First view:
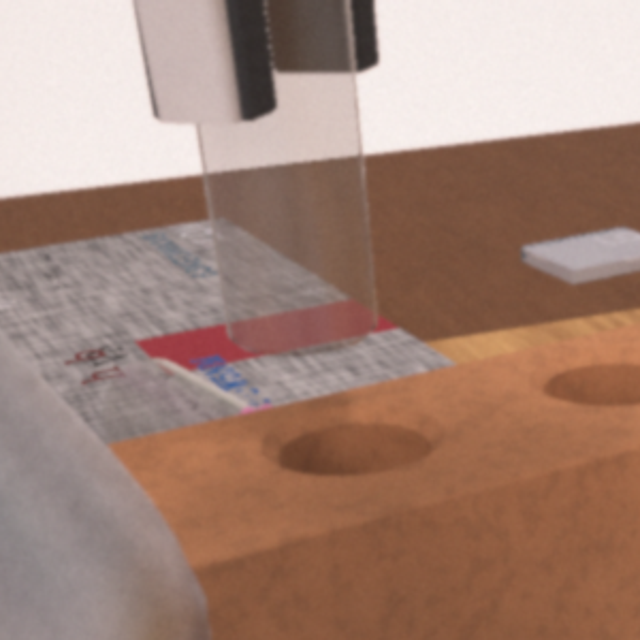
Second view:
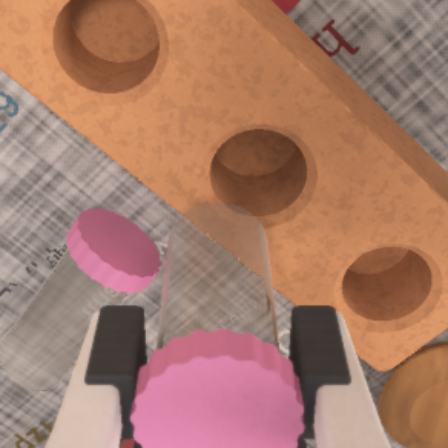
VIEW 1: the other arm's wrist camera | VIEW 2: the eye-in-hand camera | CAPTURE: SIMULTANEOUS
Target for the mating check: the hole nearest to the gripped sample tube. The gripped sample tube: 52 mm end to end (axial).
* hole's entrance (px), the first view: (353, 438)
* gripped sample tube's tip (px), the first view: (304, 333)
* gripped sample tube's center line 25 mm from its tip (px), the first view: (280, 140)
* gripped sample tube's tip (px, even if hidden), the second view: (217, 243)
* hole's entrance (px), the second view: (258, 178)
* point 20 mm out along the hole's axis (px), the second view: (263, 224)
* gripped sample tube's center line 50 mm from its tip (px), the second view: (217, 415)
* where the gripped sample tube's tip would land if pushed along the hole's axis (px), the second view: (217, 218)
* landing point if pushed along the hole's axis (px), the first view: (313, 409)

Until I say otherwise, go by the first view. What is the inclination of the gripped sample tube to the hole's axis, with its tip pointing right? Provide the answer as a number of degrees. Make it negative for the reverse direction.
0

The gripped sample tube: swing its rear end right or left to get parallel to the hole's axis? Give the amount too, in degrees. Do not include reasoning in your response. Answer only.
0°

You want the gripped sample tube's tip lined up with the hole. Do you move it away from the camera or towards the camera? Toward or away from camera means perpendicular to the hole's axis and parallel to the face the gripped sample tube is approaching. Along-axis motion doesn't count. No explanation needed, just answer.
towards

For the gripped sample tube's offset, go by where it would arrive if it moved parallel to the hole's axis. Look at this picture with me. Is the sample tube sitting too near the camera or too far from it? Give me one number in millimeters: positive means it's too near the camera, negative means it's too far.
-12 mm

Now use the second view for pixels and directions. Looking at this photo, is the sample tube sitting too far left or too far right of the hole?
It's sitting too far left.
